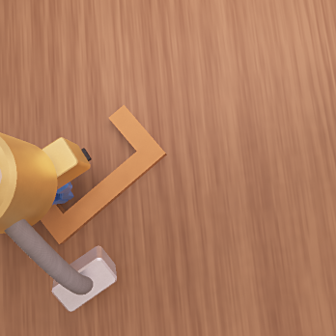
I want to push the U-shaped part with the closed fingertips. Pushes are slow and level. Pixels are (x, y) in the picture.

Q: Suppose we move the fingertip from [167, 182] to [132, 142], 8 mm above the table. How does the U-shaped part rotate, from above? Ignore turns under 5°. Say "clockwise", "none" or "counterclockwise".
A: counterclockwise
